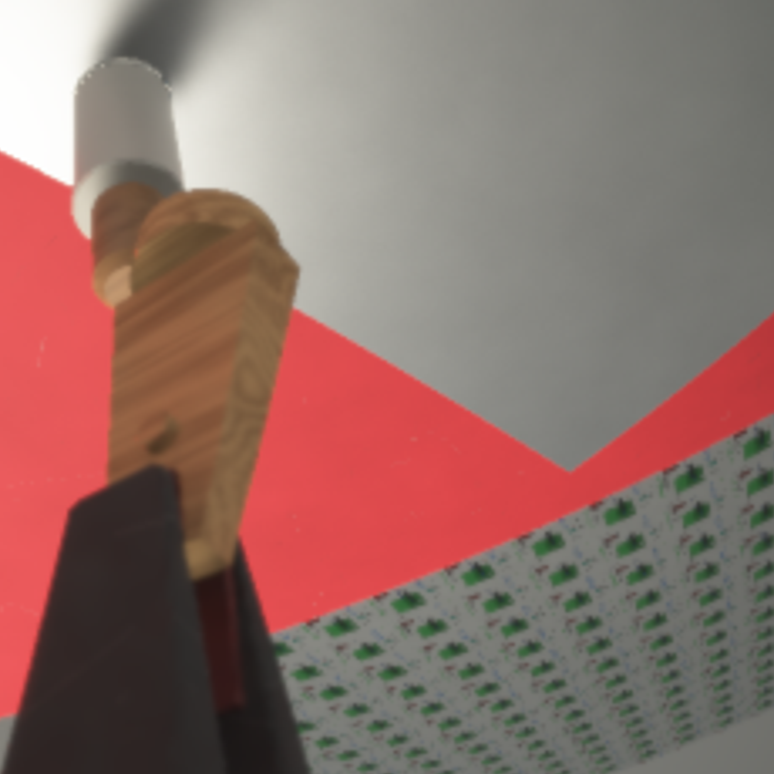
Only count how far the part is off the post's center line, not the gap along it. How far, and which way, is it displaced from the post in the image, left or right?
12.7 mm right

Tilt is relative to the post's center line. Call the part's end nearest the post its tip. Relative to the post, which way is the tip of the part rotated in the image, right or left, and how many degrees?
Right, 10 degrees

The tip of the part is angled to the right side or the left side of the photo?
It is angled to the right side.

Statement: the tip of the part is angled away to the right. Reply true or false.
true

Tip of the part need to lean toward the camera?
Yes

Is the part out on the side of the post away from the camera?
No
